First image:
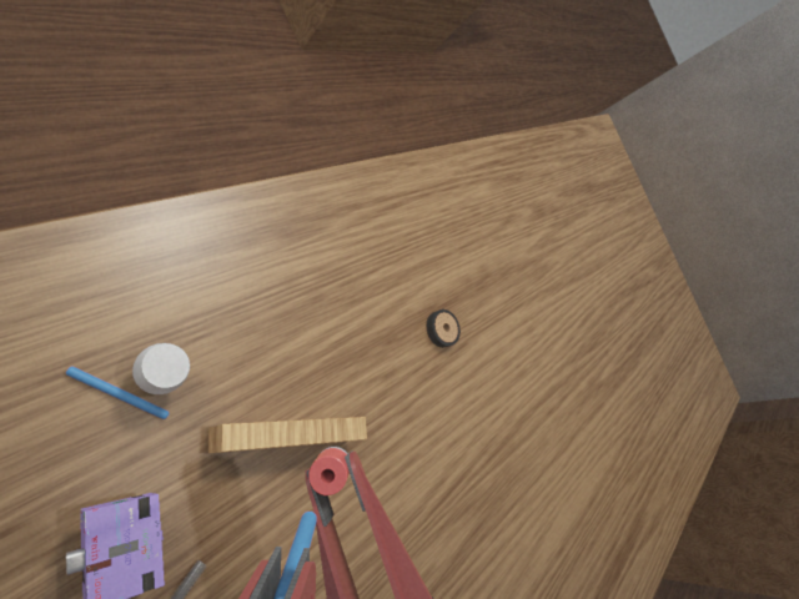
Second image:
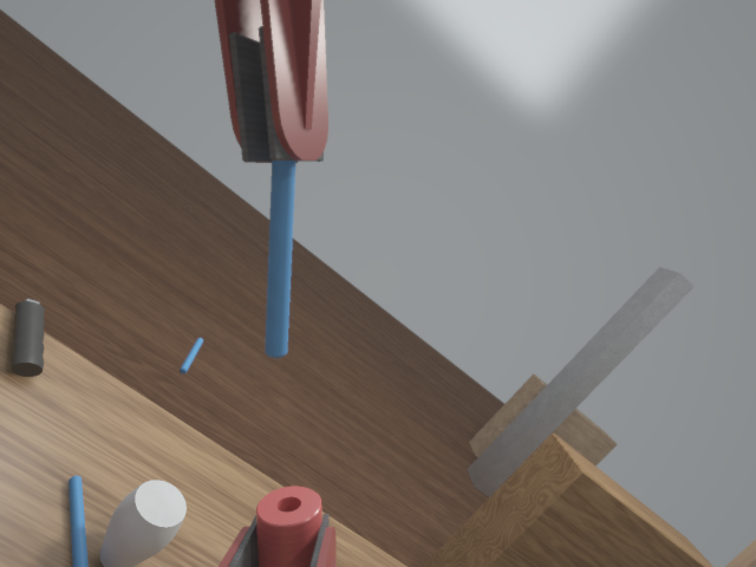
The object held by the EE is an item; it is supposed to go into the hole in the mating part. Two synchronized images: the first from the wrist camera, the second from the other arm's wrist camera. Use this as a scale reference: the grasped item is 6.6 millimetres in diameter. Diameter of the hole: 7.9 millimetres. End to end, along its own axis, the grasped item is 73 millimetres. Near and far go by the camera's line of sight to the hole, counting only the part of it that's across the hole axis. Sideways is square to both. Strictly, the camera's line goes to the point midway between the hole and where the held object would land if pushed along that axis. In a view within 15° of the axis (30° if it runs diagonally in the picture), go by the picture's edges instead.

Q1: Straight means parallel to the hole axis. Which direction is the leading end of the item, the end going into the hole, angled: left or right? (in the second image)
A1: left
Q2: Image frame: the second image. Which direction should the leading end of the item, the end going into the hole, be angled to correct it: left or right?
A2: right
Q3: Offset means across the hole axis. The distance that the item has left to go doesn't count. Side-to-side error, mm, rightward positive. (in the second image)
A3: -2.3 mm
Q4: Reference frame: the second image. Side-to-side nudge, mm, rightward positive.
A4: 2.3 mm
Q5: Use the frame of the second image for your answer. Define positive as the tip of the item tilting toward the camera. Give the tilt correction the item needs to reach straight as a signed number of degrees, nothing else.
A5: 2.2
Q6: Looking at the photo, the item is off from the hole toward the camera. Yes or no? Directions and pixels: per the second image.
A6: Yes
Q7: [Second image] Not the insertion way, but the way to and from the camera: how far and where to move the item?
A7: 3.0 mm farther from the camera
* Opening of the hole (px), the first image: (327, 475)
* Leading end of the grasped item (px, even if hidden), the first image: (309, 518)
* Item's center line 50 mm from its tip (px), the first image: (292, 573)
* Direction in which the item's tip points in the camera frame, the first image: [-0.08, 0.09, 0.99]
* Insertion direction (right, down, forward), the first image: [0.00, 0.08, 1.00]
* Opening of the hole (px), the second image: (289, 504)
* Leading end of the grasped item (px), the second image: (276, 355)
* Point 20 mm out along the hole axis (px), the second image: (287, 446)
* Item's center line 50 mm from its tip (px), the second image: (283, 186)
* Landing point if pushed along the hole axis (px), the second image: (282, 511)
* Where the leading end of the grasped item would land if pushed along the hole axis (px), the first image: (327, 483)
